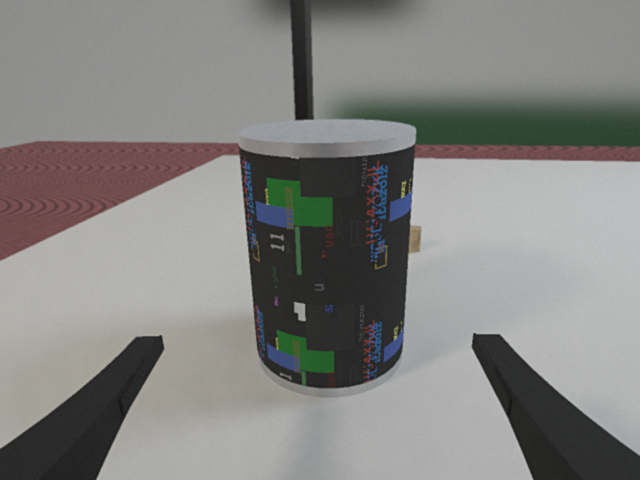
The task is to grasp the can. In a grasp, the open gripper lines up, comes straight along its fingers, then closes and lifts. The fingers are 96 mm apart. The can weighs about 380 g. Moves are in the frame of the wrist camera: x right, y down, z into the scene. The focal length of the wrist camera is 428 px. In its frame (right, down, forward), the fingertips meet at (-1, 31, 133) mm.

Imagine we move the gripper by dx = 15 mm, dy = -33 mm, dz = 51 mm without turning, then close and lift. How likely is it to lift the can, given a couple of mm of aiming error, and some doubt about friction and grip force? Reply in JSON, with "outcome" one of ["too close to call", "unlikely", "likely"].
{"outcome": "too close to call"}
